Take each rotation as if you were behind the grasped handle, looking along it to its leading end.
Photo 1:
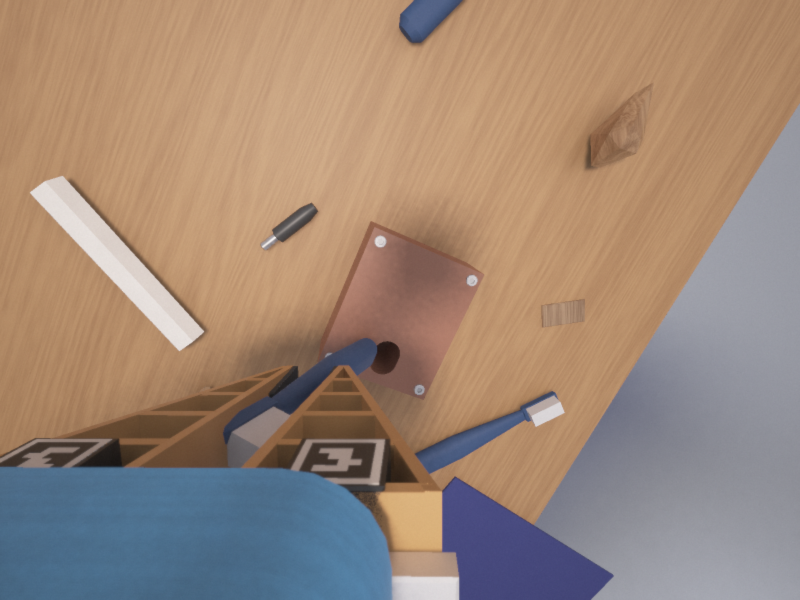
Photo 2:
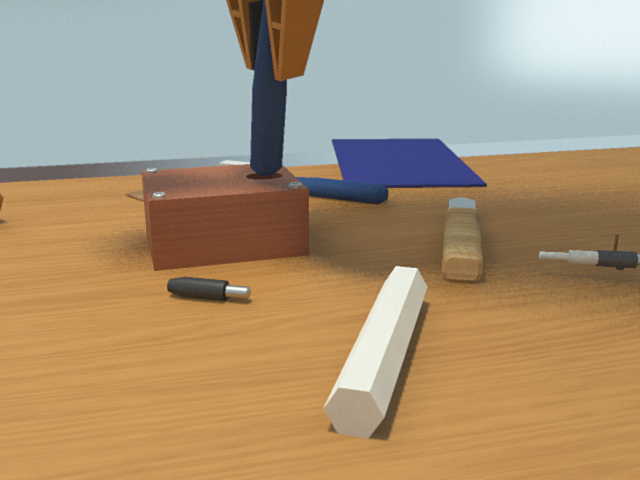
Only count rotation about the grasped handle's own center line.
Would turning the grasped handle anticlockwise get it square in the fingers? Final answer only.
yes
